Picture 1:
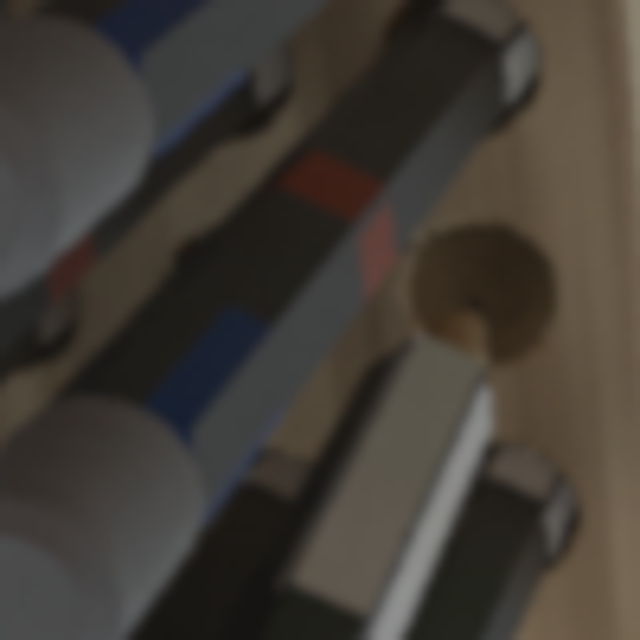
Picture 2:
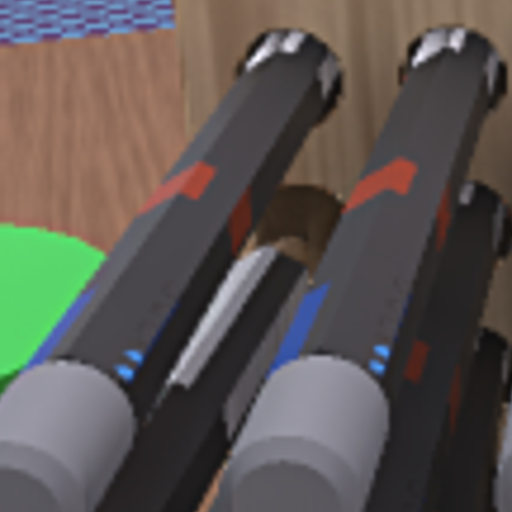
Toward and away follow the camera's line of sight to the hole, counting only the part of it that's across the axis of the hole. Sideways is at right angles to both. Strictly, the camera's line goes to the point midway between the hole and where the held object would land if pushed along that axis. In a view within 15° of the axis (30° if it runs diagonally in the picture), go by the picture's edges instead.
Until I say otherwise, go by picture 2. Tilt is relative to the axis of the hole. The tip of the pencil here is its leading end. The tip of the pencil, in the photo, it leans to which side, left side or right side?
right
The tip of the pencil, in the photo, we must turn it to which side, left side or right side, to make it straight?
left
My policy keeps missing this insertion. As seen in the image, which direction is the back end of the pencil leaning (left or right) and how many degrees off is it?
Left, 2.2 degrees
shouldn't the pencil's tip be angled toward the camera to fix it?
yes
